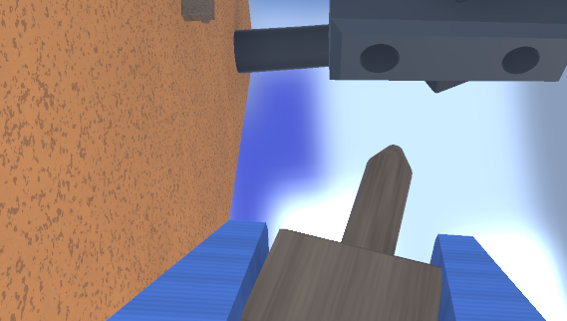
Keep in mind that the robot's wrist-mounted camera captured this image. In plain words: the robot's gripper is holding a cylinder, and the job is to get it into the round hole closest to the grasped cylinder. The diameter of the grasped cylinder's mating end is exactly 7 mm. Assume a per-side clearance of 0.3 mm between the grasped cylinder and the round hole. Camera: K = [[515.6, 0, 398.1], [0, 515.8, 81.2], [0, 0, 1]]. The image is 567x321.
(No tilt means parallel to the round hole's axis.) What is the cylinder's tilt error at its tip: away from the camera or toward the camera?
The tip is off by 11° away from the camera.
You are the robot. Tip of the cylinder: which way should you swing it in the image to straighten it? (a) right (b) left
b
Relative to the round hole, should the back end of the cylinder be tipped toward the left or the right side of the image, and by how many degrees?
Toward the right side, 16 degrees
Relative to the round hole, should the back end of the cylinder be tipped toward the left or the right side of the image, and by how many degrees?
Toward the right side, 16 degrees
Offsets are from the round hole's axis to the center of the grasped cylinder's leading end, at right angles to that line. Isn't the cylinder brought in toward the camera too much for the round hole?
Yes
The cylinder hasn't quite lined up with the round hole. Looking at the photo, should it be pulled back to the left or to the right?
It should be pulled back to the left.
